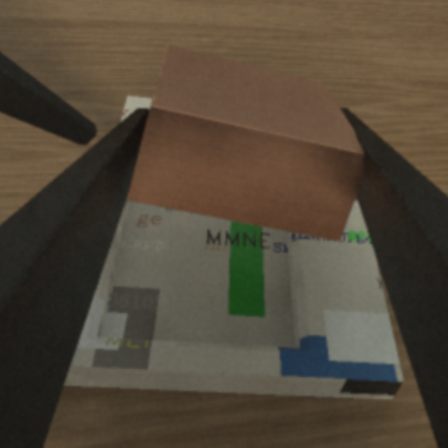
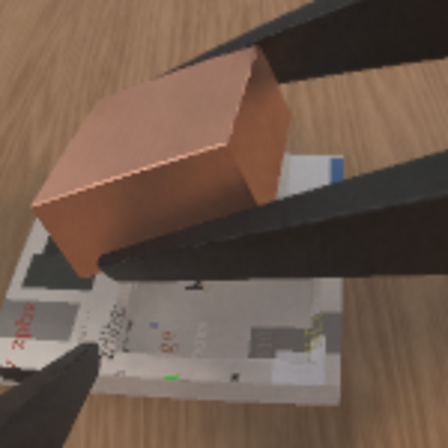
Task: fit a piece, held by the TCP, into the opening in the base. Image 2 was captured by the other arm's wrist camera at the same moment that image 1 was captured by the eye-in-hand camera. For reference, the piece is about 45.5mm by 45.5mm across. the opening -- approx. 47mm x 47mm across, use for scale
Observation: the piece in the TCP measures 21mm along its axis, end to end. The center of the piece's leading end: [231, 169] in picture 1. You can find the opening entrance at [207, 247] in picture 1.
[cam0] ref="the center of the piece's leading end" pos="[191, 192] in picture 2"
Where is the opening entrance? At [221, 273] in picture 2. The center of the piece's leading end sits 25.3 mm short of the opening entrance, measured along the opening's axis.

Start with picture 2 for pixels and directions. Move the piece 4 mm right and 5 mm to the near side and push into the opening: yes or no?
No. Swing the piece's rear end 17° right and 14° to the near side, pivoting on its lower end. Then make that move, and guide it straight in.
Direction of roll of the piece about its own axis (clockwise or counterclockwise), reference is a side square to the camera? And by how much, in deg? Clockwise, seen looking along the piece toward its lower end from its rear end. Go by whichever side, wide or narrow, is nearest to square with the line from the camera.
Clockwise, 27°
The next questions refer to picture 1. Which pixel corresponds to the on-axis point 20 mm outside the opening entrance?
[215, 197]
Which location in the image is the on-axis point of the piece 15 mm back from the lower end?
[247, 114]
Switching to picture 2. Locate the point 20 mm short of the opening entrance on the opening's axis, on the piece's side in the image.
[212, 218]
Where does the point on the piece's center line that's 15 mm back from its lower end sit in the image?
[162, 139]
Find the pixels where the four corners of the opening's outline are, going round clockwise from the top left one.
[149, 206], [316, 209], [310, 355], [113, 346]
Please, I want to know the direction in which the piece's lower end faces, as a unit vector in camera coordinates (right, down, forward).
[0.34, 0.73, 0.59]
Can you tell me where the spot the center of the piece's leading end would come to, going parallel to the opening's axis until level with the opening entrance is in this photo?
[203, 263]
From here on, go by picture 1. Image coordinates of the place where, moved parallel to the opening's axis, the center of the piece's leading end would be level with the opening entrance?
[220, 232]
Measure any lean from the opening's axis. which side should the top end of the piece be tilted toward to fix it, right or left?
left
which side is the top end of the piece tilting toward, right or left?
right
